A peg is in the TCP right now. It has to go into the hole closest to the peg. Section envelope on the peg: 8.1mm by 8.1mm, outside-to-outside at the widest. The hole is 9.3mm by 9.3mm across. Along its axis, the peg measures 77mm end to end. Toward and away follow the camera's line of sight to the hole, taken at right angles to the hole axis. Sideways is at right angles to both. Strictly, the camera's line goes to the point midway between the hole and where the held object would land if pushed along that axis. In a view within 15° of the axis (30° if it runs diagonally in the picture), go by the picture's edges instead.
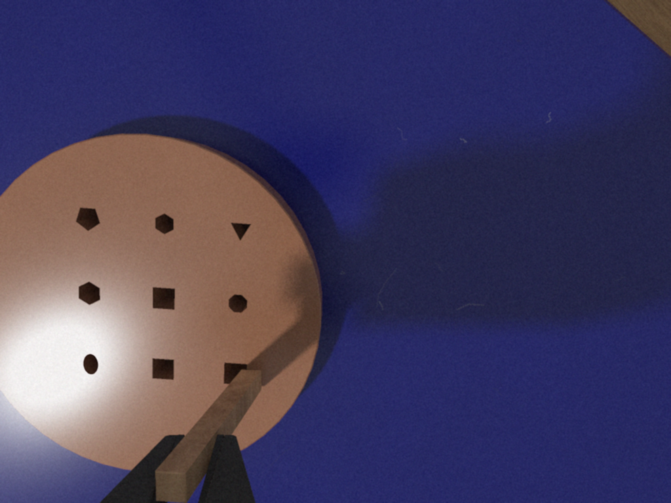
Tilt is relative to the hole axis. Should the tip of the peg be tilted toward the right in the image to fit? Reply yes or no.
no

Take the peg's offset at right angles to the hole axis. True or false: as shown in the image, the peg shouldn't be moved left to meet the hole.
False

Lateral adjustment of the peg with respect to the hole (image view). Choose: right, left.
Left

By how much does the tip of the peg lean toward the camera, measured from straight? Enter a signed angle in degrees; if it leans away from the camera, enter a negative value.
-1.8°
